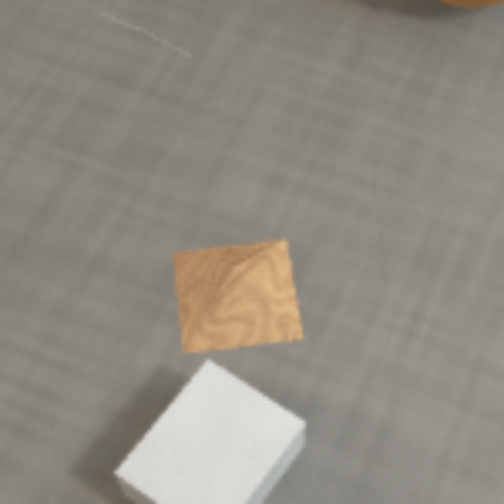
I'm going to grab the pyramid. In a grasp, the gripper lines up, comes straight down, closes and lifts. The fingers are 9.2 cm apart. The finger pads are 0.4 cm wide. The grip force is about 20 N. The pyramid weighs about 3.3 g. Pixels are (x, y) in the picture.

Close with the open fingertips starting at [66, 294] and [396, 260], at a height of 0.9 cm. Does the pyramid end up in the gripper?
No.
